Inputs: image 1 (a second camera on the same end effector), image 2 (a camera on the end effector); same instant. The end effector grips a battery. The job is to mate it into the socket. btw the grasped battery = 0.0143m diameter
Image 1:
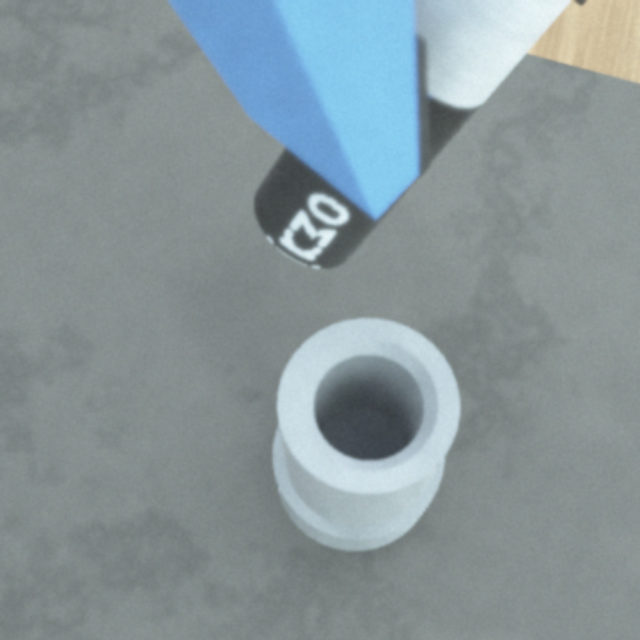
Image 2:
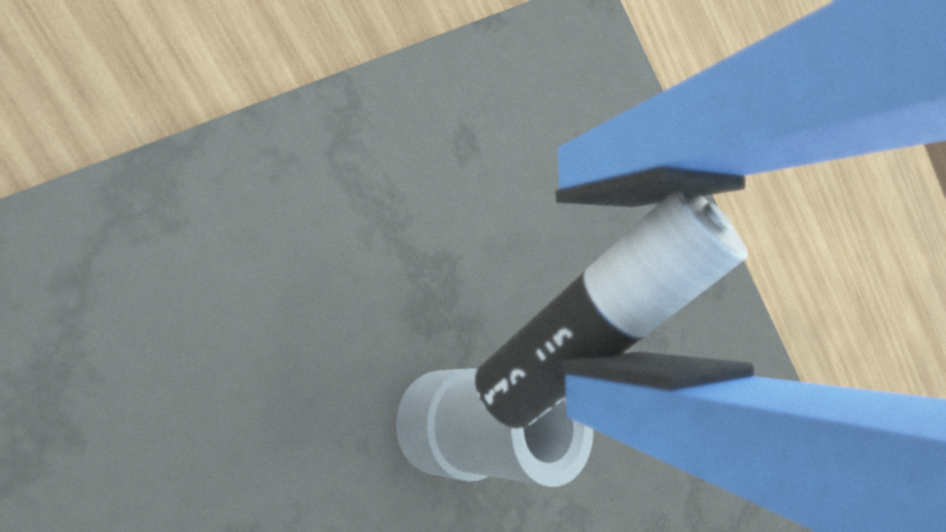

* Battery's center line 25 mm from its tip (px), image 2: x=595, y=318
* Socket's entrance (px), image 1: x=369, y=403
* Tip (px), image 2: x=504, y=395
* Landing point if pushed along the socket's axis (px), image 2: x=473, y=395
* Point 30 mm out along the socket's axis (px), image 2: x=668, y=435
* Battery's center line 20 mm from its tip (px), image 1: x=385, y=117
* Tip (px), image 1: x=304, y=223
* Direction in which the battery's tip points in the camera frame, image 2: [-0.59, 0.62, 0.51]
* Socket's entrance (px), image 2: x=554, y=428
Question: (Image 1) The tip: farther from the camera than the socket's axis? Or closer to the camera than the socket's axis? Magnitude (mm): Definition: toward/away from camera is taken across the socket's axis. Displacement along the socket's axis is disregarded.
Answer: 20.6 mm farther
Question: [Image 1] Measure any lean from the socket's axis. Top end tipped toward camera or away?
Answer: away
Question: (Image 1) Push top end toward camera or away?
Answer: toward
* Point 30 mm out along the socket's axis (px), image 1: x=386, y=322
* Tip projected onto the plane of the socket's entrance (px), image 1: x=305, y=256
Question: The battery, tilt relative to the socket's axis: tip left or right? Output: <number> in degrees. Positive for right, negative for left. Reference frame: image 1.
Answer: -26
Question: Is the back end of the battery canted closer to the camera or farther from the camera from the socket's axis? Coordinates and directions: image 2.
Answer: Farther
